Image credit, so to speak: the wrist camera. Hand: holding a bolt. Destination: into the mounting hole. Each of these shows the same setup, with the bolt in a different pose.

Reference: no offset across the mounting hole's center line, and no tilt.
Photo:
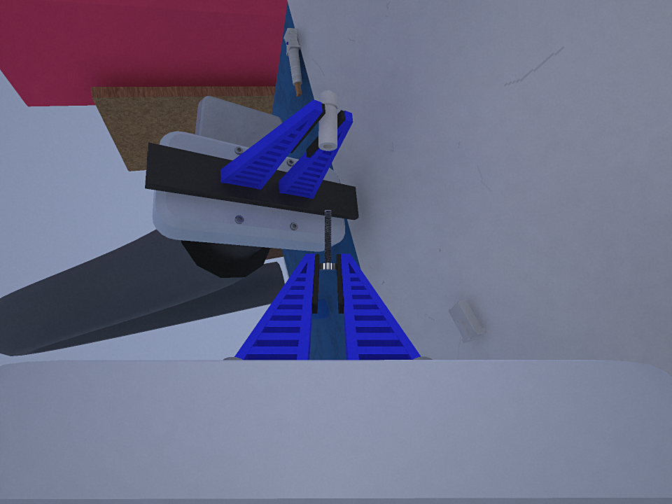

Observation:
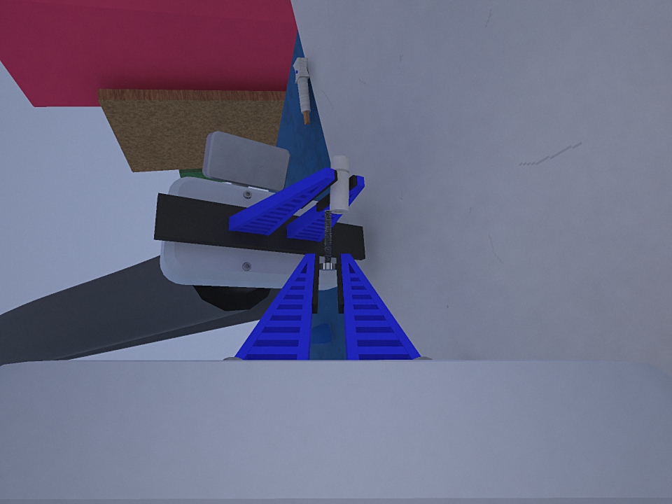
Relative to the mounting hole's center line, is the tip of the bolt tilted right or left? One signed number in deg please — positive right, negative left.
-1
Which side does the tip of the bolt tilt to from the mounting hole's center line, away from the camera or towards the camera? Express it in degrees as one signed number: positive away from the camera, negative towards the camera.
0
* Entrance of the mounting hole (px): [339, 211]
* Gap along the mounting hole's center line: 0.6 mm

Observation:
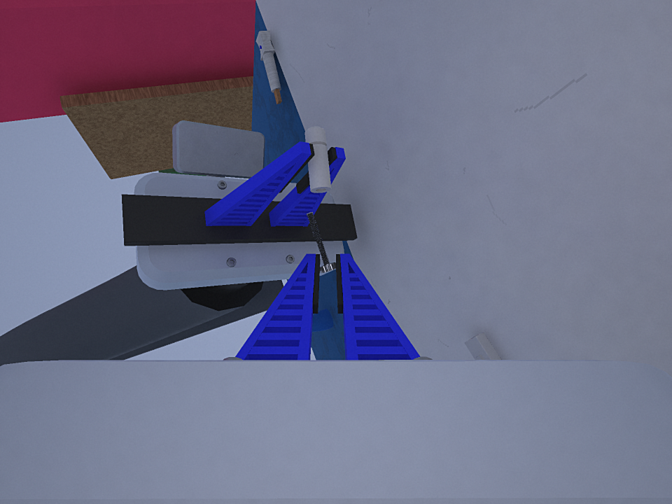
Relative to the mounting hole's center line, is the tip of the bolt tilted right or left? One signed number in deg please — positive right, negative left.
-13
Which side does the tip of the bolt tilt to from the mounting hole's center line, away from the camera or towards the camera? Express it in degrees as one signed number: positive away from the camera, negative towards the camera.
-6
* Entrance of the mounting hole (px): [320, 190]
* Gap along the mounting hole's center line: 6.7 mm
